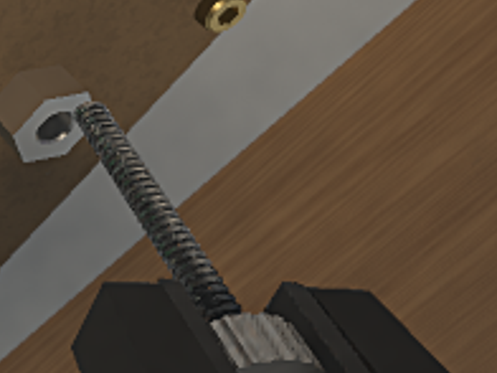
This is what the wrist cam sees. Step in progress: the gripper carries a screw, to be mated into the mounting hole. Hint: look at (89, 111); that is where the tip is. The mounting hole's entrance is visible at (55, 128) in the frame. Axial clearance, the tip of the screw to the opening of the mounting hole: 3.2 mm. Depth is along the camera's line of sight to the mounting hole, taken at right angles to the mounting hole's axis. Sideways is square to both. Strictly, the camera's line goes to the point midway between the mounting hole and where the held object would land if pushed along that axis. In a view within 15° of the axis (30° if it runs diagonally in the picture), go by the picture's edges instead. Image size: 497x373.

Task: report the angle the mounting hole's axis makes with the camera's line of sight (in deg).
63
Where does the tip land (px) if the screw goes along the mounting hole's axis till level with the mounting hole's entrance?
(68, 90)
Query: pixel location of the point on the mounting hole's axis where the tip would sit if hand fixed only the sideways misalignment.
(75, 149)
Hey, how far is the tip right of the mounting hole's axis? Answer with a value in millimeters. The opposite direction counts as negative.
4.4
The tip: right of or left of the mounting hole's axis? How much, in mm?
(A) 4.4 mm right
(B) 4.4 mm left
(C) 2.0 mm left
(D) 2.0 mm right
A
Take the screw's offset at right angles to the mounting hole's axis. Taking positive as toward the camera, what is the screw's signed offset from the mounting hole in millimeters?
+4.6 mm
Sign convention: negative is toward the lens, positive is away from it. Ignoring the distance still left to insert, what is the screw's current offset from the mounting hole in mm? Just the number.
-4.6
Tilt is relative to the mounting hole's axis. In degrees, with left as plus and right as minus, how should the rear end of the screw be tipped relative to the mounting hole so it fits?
-13°
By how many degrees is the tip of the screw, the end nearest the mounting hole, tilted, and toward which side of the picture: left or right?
13° to the right
